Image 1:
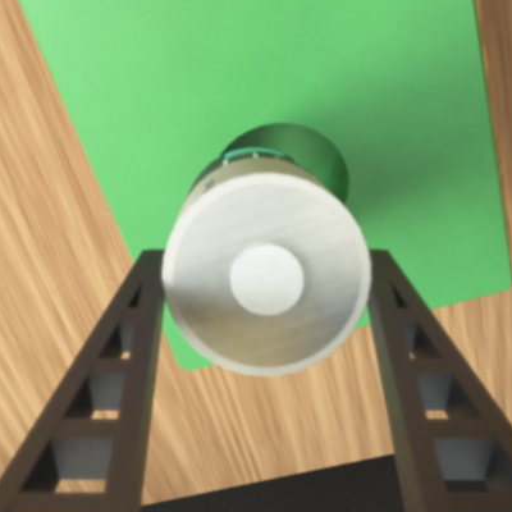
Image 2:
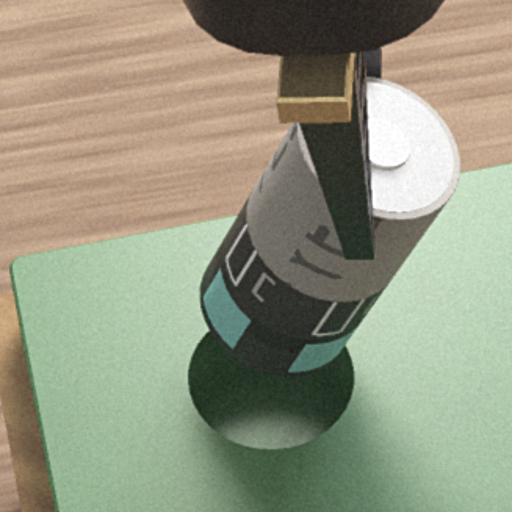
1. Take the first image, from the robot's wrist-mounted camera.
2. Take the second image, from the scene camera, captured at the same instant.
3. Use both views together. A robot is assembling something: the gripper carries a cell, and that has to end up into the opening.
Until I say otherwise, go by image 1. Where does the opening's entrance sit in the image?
(279, 188)
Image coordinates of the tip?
(254, 216)
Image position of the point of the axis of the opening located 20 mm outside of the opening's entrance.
(286, 227)
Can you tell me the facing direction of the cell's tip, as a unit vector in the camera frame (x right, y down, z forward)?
[-0.02, -0.17, 0.98]
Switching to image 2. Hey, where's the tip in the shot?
(273, 309)
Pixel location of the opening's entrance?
(270, 376)
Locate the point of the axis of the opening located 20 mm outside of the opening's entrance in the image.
(269, 325)
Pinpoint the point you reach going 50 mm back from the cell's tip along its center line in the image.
(359, 177)
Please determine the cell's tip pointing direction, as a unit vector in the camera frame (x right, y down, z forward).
[-0.30, 0.53, 0.79]
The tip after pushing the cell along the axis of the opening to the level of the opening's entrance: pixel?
(274, 348)
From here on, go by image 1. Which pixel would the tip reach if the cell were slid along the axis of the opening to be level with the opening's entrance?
(251, 187)
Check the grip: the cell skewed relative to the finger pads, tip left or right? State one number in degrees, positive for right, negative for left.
-1
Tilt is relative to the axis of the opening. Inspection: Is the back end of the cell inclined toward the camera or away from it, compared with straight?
The back end is inclined 20° toward the camera.
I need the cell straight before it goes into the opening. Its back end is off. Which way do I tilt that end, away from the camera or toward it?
Away from the camera.
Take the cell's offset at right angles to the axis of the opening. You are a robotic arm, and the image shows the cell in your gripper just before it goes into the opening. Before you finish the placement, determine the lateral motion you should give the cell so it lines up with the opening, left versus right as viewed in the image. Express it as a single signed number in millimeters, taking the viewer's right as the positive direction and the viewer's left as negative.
+7.0 mm
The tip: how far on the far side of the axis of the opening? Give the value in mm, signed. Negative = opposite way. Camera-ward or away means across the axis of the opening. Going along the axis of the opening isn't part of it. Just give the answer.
-1.2
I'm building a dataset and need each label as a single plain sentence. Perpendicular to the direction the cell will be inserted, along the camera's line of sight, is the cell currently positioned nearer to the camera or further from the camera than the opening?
It is positioned nearer to the camera.
